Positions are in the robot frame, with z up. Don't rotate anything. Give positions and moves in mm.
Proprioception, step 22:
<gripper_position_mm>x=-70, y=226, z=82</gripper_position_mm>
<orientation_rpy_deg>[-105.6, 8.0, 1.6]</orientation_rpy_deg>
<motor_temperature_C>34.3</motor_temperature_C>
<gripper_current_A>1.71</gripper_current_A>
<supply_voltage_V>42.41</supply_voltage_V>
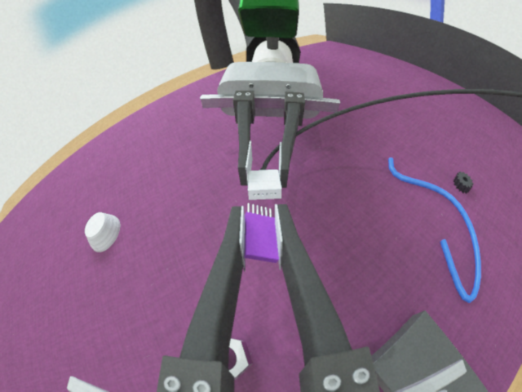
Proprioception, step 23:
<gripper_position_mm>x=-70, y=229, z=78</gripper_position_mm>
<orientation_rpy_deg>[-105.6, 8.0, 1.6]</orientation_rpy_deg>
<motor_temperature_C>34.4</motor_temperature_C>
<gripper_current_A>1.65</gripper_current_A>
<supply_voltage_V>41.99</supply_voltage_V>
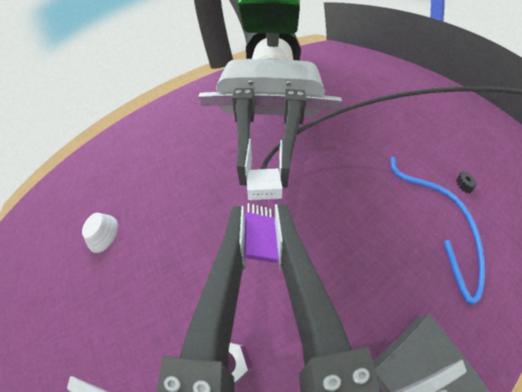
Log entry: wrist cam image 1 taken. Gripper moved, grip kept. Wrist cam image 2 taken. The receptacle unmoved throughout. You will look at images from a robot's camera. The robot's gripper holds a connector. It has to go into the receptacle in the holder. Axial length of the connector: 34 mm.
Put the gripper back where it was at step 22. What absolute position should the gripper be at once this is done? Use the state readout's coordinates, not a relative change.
x=-70, y=226, z=82
